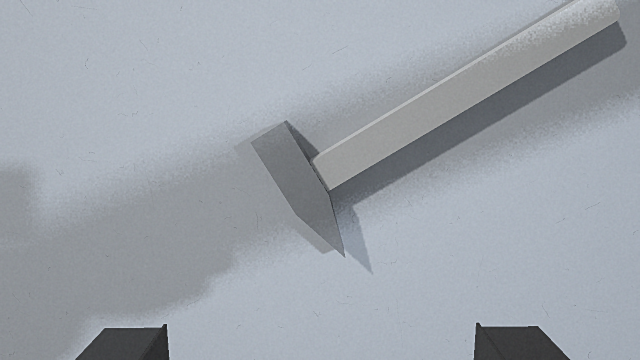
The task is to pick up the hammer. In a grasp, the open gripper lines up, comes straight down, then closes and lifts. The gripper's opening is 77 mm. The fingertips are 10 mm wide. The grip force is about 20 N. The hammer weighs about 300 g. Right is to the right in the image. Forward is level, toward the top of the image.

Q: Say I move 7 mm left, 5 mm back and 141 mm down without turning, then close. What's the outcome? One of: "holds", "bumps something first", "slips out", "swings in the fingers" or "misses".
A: misses
